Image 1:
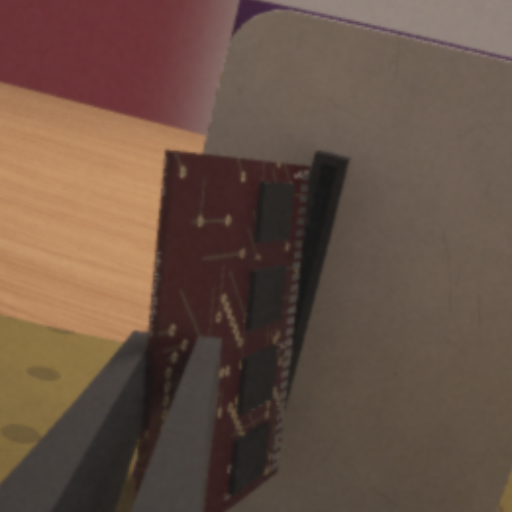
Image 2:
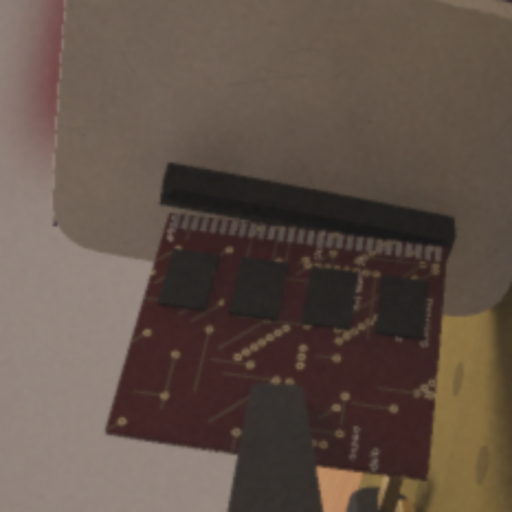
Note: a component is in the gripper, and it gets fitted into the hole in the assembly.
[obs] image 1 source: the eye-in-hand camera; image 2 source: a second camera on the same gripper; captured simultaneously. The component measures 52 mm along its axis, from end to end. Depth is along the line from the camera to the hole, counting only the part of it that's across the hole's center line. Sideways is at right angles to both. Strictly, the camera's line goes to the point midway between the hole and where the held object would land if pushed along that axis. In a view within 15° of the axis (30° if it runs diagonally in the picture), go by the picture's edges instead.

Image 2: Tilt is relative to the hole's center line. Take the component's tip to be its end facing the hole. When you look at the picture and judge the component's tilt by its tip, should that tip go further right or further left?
The tip should go further left.
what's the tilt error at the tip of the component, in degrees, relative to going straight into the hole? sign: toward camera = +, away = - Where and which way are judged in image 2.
+14°
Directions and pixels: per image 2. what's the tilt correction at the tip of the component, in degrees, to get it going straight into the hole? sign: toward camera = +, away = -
-14°
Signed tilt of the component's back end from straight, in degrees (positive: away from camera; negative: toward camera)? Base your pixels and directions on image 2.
+14°
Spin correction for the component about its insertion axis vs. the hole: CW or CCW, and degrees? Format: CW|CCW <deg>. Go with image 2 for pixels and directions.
CW 9
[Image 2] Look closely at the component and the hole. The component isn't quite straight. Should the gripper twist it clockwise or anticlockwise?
clockwise
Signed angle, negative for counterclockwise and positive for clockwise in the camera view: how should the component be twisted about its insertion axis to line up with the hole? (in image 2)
9°
